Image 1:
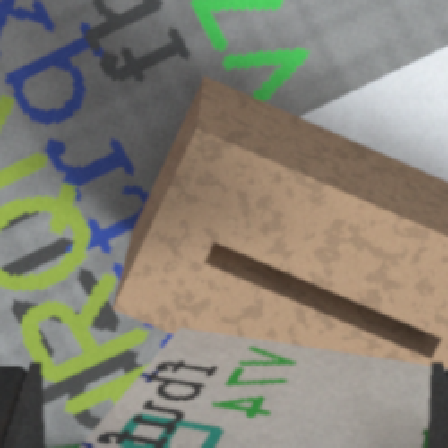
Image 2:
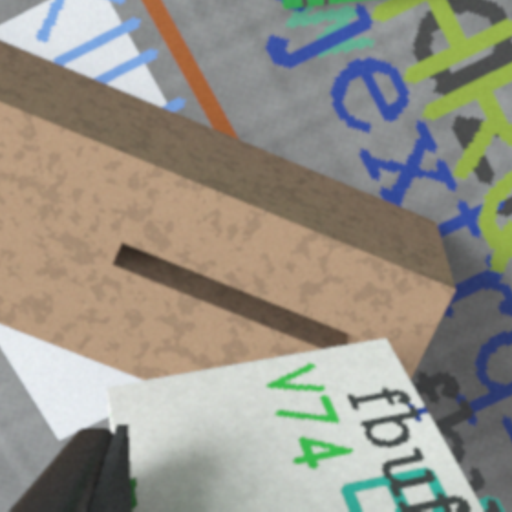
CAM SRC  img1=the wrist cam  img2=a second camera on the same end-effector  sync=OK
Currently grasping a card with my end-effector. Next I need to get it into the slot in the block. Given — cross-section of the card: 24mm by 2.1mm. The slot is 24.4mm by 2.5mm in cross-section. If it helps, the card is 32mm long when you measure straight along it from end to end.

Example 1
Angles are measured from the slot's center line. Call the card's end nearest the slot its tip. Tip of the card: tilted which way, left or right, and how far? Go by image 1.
15° to the right

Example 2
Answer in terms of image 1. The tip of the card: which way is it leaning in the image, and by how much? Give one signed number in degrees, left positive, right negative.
-15°

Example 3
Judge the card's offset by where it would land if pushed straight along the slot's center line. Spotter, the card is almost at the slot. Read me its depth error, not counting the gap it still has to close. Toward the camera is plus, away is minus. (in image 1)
+0.9 mm

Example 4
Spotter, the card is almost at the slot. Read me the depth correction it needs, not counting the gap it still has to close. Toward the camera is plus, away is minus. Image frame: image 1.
-0.9 mm

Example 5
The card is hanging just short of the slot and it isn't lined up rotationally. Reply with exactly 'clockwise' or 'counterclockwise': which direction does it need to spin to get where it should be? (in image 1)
clockwise

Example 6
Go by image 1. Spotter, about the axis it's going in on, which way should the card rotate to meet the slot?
Clockwise

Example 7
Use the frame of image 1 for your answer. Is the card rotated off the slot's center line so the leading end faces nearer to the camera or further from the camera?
further

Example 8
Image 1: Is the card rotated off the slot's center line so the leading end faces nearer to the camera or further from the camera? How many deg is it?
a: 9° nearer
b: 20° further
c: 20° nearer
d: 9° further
d

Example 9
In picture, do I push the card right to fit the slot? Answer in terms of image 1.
Yes

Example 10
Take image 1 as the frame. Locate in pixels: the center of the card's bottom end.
(310, 358)

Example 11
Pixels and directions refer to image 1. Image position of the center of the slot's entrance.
(323, 300)

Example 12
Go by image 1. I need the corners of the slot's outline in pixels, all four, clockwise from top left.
(214, 241), (442, 338), (431, 359), (203, 263)

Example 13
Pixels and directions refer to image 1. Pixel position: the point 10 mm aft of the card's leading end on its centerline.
(281, 413)

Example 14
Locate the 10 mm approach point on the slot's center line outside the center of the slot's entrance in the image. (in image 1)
(330, 360)

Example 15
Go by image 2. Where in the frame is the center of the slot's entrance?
(237, 301)

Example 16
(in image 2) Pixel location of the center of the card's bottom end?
(251, 370)

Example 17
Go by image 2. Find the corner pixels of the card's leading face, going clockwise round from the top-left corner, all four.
(106, 385), (385, 336), (384, 357), (107, 407)

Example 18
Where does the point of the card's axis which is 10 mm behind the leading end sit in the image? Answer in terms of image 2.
(280, 453)

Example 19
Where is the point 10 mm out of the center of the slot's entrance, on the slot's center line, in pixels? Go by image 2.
(229, 358)

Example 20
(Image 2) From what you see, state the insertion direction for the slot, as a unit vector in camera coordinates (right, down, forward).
[-0.02, -0.19, 0.98]

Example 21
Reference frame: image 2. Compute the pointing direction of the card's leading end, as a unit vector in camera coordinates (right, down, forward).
[-0.29, -0.30, 0.91]

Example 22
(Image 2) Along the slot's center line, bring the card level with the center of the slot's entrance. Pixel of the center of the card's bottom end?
(256, 308)

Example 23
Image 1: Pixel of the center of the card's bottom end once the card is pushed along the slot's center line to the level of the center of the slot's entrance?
(304, 294)
